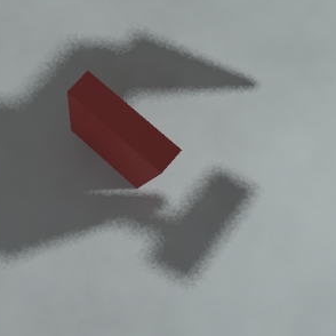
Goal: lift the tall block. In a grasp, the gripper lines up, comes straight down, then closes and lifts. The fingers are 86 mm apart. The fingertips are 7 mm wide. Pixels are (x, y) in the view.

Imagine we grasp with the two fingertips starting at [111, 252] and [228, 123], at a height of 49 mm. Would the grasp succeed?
No.
